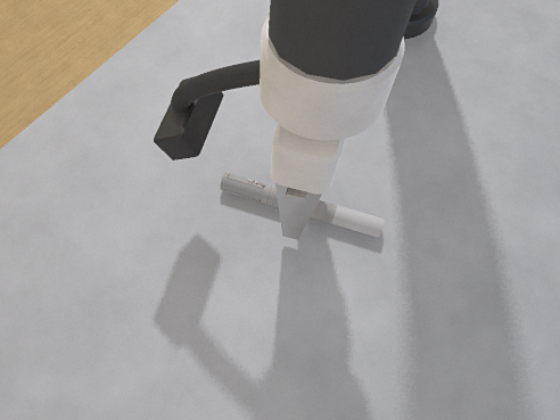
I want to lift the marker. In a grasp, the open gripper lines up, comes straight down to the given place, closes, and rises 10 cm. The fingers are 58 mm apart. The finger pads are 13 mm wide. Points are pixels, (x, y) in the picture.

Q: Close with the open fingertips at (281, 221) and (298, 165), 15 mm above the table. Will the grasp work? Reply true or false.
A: false
